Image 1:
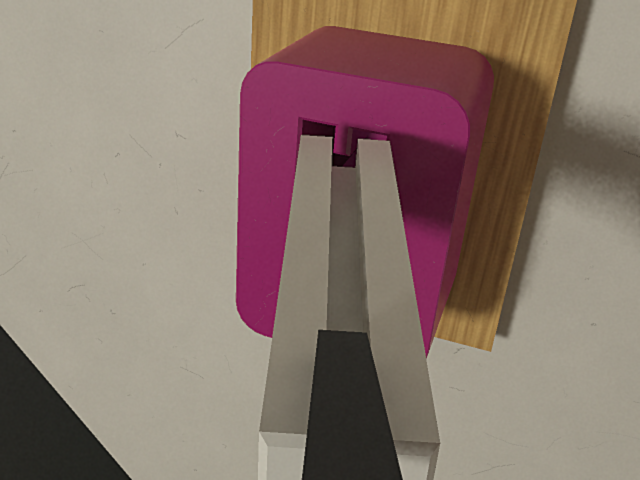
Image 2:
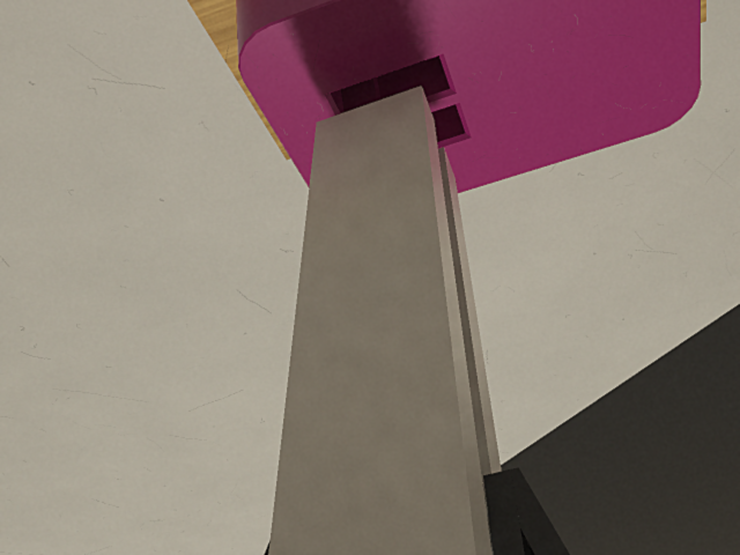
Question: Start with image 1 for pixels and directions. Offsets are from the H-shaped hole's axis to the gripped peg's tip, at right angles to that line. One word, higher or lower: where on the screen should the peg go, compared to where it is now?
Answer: lower
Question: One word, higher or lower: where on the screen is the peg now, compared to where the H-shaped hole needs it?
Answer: higher
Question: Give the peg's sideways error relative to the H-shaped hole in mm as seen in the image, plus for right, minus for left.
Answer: +4.6 mm
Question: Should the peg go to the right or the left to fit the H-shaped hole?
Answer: It should go to the left.
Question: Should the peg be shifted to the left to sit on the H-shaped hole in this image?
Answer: Yes
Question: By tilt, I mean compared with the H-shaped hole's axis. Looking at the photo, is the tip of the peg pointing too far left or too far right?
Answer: It's pointing too far left.
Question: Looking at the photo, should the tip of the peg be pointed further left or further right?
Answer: It should be pointed further right.
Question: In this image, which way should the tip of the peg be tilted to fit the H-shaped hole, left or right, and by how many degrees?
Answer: Right, 18 degrees
